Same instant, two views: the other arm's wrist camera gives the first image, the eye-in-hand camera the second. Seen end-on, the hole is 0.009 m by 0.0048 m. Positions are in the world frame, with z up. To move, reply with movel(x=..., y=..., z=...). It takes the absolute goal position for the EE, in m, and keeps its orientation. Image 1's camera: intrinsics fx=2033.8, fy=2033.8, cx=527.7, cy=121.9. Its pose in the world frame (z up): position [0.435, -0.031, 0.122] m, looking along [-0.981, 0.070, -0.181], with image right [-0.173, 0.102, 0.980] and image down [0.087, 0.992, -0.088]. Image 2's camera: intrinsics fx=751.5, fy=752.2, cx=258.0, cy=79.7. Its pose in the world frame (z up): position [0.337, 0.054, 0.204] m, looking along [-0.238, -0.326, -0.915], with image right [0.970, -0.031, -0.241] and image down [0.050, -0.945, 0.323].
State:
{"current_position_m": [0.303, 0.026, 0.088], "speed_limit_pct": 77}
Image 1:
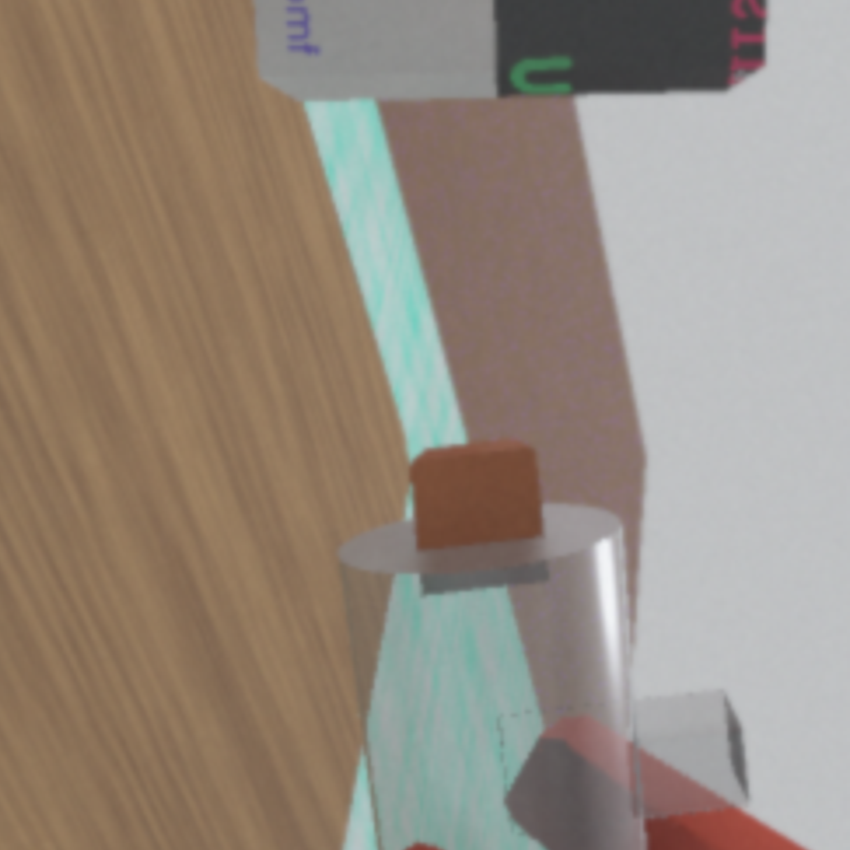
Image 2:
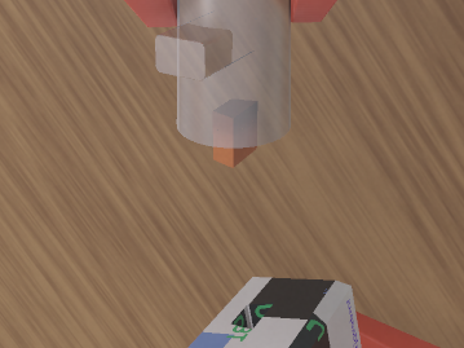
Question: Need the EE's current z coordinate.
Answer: 0.088 m
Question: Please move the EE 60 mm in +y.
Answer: movel(x=0.303, y=0.086, z=0.088)
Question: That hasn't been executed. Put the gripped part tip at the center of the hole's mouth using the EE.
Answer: movel(x=0.307, y=0.000, z=0.095)
